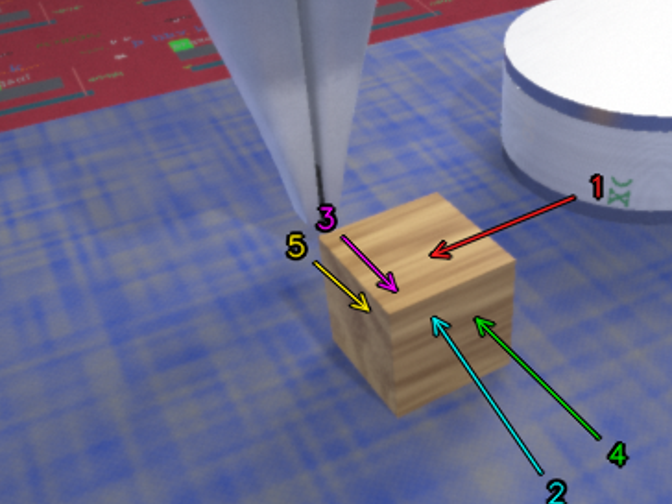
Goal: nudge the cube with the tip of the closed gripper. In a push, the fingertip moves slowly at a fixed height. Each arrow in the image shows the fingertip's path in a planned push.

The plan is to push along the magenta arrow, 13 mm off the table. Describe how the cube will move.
It slides along with almost no turn.
